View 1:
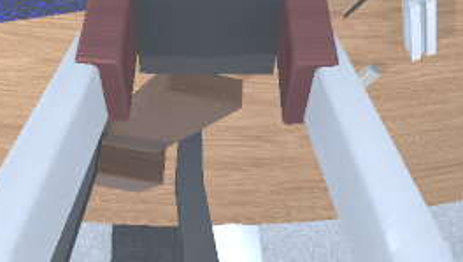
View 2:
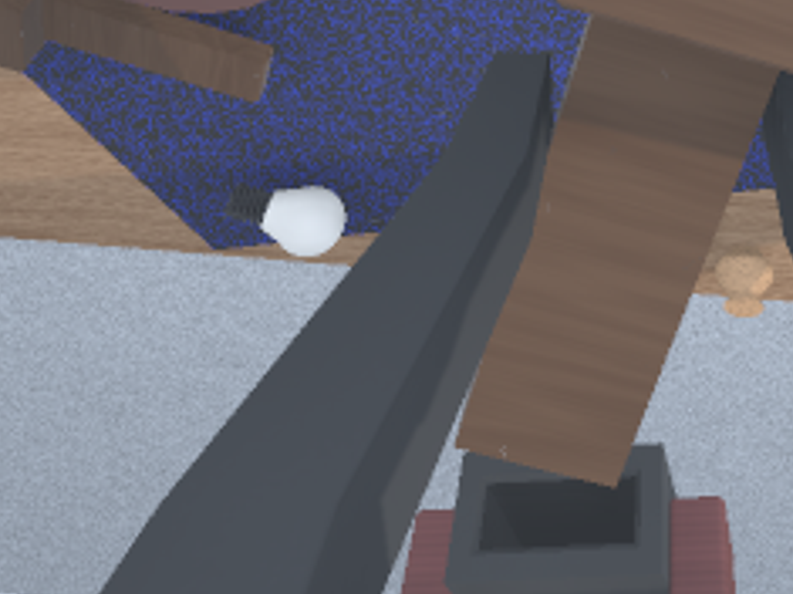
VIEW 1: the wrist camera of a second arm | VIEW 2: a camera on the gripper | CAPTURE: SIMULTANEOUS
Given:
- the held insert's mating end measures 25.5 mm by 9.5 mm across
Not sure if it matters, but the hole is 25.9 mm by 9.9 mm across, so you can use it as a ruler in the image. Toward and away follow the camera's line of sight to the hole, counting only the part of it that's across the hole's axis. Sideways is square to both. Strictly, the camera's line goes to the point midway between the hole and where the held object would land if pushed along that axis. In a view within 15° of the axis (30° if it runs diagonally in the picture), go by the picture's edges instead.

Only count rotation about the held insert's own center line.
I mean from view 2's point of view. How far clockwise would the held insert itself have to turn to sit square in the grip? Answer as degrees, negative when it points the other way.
0
